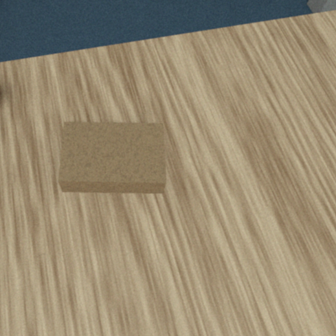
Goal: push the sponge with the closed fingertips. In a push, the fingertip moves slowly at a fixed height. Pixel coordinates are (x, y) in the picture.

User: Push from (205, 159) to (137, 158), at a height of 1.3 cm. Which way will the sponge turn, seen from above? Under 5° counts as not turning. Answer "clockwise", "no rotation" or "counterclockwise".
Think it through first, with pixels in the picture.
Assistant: In the picture, it goes mostly left.
The center of mass is at (113, 157).
The push's line passes through the center of mass.
Pushing left, through the center of mass, slides it with almost no turn.
Answer: no rotation
